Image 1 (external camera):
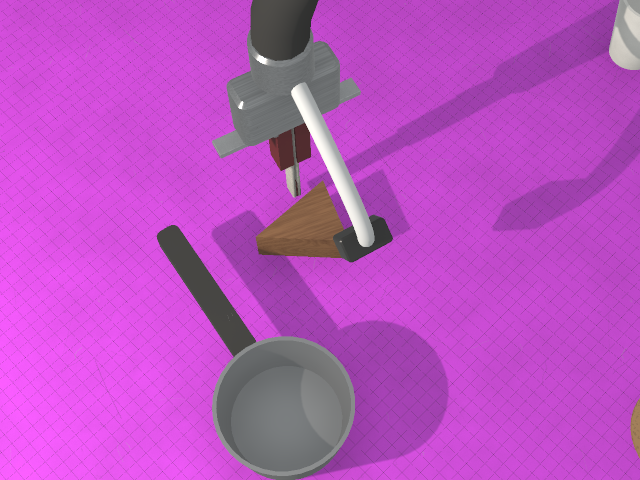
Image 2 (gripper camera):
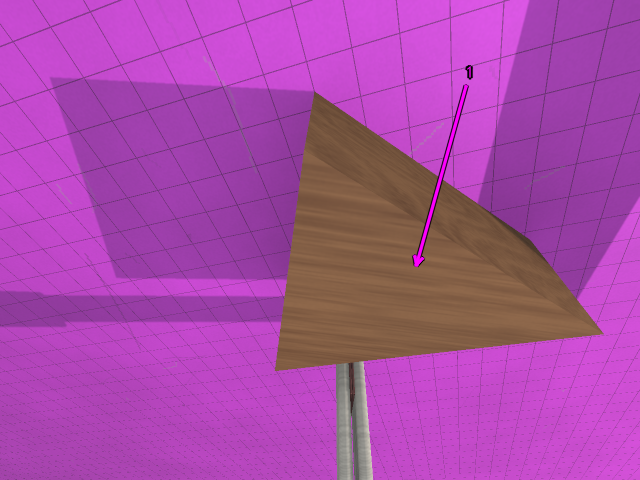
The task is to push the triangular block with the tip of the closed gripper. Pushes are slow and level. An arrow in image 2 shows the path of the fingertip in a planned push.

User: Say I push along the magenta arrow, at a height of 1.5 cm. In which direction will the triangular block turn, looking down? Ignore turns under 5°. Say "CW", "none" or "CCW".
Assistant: CW
